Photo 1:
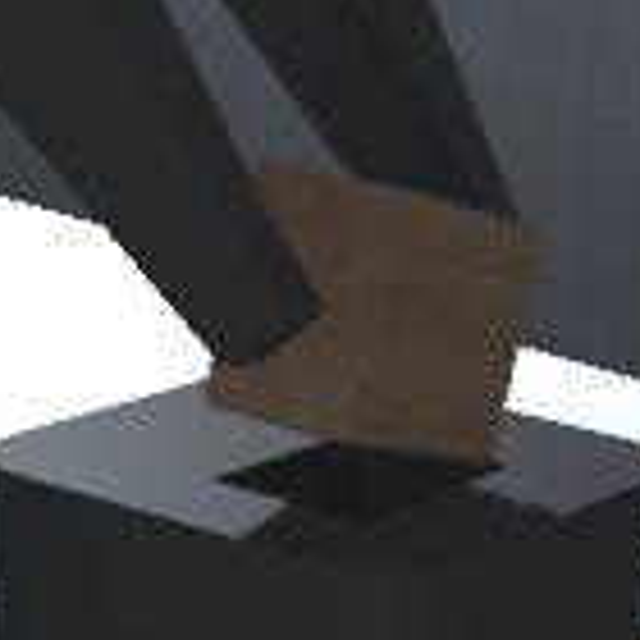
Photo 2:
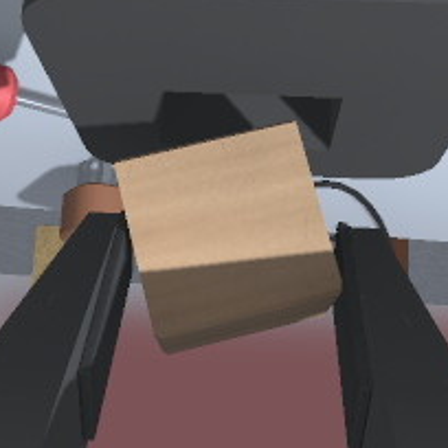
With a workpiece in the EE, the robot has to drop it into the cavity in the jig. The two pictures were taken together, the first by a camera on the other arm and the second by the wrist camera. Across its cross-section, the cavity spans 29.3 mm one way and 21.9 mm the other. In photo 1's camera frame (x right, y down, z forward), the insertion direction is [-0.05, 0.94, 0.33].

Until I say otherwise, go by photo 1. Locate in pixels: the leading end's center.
(348, 436)
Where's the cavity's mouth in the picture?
(362, 472)
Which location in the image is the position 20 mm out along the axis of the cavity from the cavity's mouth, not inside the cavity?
(370, 303)
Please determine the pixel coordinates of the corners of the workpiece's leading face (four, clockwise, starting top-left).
(209, 406), (351, 429), (482, 465), (345, 444)
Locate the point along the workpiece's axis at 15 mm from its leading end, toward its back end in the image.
(378, 306)
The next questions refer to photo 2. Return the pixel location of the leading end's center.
(205, 161)
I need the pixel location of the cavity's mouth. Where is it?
(244, 122)
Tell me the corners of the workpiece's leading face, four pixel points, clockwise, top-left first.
(117, 160), (290, 120), (281, 162), (130, 198)
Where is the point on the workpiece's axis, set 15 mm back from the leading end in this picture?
(228, 248)
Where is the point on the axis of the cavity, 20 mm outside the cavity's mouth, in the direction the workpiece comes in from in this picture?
(238, 243)
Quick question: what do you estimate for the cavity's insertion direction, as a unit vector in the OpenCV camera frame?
[0.04, -0.97, 0.22]
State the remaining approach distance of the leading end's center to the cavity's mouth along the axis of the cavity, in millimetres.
6 mm
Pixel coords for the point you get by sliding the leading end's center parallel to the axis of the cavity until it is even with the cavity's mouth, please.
(207, 126)
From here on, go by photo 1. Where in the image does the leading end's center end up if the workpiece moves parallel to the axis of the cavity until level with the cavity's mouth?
(346, 487)
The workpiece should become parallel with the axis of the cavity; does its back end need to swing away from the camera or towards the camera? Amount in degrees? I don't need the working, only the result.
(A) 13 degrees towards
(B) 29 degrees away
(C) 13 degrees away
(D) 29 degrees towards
A
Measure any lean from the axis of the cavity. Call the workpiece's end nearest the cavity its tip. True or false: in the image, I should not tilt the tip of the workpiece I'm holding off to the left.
True
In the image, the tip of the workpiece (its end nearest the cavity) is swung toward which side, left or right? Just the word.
left
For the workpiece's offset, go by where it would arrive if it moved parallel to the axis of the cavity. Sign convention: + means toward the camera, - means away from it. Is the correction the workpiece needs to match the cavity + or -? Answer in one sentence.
The correction is -.
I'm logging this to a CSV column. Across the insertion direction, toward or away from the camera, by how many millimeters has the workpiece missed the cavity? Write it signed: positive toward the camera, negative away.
6
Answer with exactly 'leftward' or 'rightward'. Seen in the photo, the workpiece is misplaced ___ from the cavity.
leftward
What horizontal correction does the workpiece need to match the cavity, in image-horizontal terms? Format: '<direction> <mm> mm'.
right 2 mm
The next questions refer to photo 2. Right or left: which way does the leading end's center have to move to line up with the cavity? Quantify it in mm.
6 mm right
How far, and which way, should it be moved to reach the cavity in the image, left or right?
6 mm right
